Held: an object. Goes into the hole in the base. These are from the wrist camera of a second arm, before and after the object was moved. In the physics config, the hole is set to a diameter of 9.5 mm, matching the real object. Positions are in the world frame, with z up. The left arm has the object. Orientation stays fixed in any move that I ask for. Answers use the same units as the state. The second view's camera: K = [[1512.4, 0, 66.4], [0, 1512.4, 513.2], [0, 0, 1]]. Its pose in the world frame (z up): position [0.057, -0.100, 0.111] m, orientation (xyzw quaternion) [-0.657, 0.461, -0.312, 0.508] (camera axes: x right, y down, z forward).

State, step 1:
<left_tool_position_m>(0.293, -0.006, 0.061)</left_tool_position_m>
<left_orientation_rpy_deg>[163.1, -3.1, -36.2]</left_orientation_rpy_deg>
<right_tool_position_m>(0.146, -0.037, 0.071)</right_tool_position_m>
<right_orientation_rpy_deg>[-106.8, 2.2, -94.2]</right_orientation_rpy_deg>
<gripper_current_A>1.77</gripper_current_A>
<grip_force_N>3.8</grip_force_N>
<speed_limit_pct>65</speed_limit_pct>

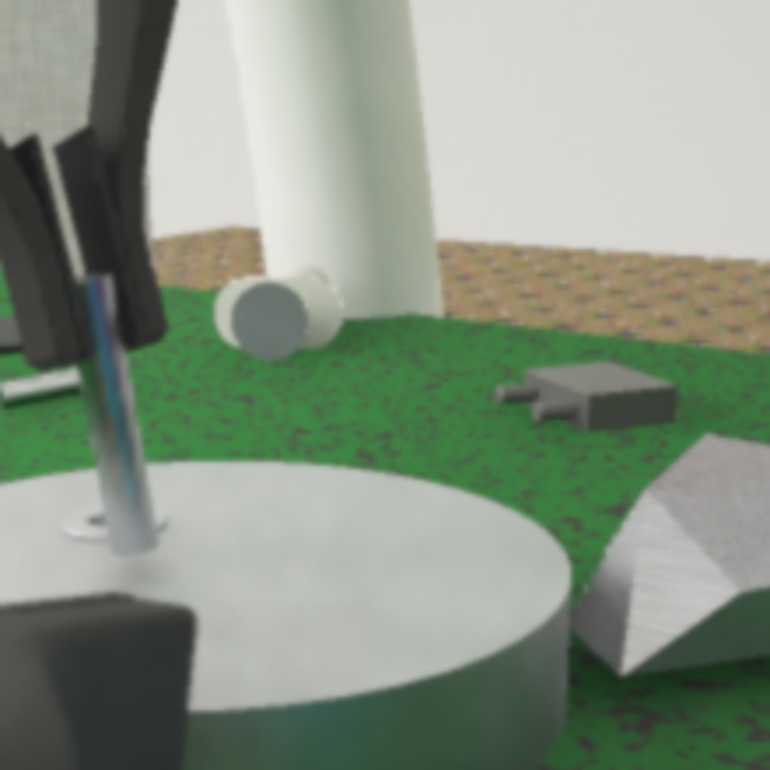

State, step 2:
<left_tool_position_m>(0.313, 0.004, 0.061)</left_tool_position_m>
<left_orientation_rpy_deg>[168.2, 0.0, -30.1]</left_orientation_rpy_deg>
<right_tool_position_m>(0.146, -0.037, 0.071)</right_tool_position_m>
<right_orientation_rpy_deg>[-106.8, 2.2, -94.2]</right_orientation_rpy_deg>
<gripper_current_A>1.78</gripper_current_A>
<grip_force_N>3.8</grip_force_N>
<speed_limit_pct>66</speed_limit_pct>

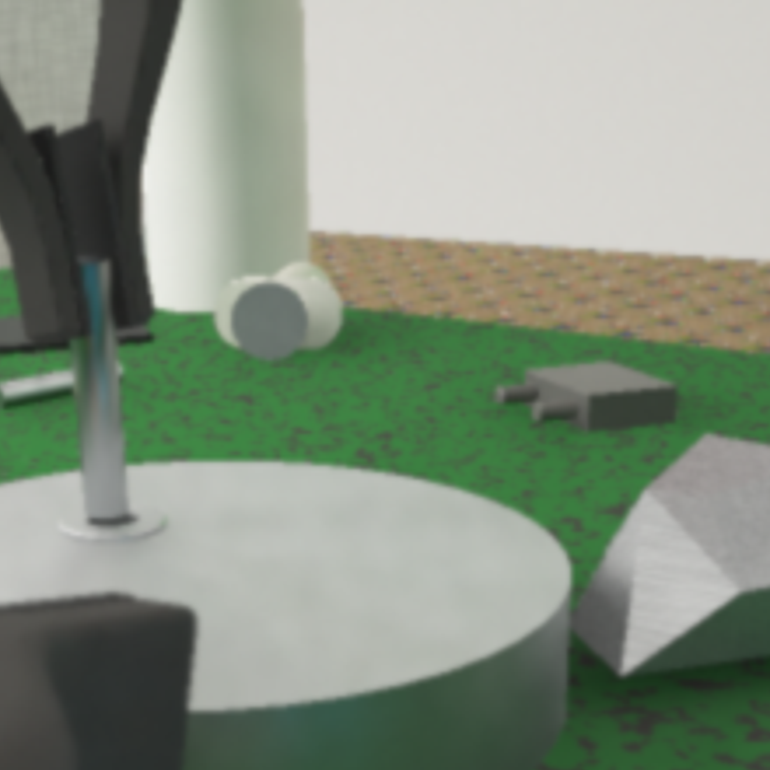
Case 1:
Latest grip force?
3.8 N

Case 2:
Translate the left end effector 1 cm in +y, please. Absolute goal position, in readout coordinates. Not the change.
(0.313, 0.014, 0.061)
